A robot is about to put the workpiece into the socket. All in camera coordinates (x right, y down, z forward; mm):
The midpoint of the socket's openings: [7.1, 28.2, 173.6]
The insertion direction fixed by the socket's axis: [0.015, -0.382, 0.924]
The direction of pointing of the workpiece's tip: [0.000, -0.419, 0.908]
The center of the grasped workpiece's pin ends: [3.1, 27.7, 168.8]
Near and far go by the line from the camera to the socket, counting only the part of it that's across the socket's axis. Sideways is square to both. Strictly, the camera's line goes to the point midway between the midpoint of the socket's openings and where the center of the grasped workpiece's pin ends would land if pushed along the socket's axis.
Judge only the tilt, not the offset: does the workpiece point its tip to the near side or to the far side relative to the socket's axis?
Near side

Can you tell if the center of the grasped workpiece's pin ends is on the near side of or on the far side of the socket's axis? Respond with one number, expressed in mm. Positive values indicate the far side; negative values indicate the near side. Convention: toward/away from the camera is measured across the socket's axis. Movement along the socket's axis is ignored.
-2.5

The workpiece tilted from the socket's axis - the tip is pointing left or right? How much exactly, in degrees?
Left, 1°

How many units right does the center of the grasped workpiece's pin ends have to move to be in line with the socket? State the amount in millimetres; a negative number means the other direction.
3.9
